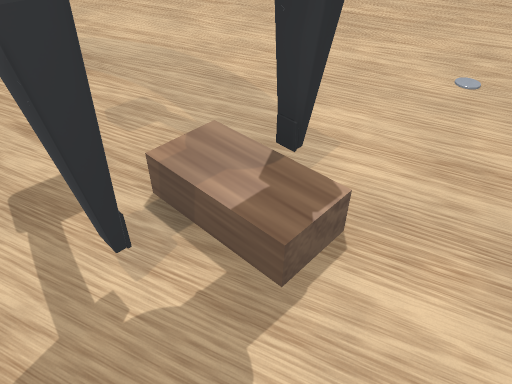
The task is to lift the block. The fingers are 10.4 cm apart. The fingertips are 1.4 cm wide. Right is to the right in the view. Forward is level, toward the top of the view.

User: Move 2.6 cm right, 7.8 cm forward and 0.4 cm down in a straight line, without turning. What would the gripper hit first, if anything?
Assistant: The block
